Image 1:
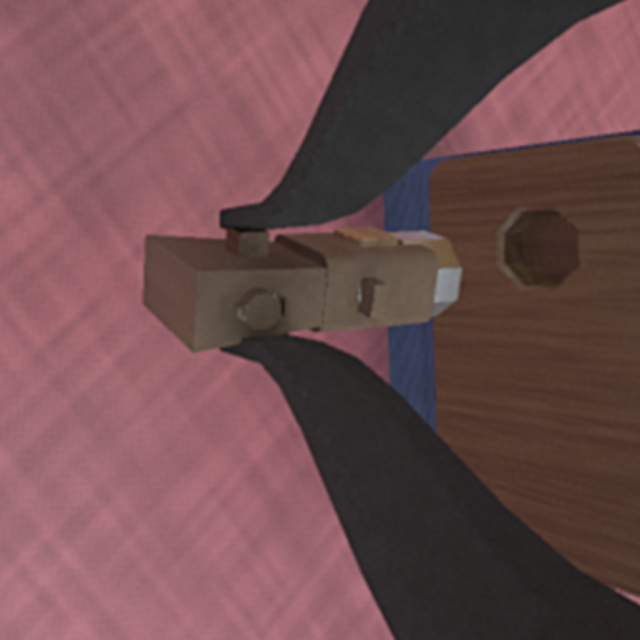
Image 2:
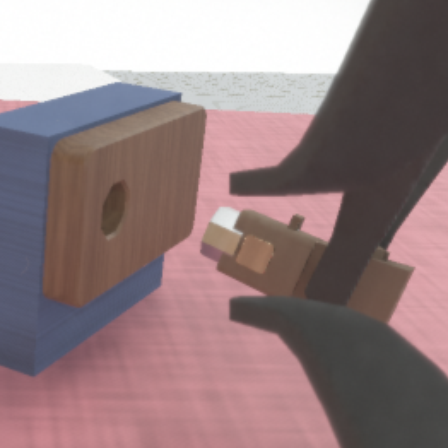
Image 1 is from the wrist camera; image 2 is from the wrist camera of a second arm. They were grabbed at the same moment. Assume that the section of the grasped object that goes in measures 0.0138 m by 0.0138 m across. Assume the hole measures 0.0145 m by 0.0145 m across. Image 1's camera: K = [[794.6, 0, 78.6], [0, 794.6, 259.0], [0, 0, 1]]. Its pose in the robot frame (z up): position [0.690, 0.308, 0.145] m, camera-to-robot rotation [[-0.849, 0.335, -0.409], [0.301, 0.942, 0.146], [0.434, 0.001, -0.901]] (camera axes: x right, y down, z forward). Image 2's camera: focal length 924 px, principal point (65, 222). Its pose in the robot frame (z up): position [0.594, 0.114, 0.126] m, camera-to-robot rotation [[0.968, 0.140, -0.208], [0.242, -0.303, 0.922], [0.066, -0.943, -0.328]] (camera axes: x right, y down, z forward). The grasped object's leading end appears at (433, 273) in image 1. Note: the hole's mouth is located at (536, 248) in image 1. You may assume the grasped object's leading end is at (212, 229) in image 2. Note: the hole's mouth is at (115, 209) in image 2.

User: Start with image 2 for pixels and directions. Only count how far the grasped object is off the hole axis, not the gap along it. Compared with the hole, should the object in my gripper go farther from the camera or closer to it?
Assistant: It should go closer to the camera.

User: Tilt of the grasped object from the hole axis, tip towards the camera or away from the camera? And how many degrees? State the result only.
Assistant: 4° towards

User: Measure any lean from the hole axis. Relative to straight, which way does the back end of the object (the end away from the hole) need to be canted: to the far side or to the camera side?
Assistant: Camera side

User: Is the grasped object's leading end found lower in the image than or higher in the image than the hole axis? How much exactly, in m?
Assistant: 0.0010 m higher

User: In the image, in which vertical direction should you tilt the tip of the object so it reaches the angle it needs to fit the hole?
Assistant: Down

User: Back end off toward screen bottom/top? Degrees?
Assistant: Toward screen bottom, 11°
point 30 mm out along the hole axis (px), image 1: (423, 255)
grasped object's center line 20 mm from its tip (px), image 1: (331, 279)
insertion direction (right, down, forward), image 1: [0.90, -0.05, 0.43]
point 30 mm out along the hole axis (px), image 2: (217, 234)
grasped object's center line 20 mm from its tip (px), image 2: (281, 261)
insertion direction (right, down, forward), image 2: [-0.86, -0.22, 0.47]
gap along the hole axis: 0.0276 m
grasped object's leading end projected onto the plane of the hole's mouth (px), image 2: (121, 207)
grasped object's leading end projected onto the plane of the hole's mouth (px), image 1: (536, 265)
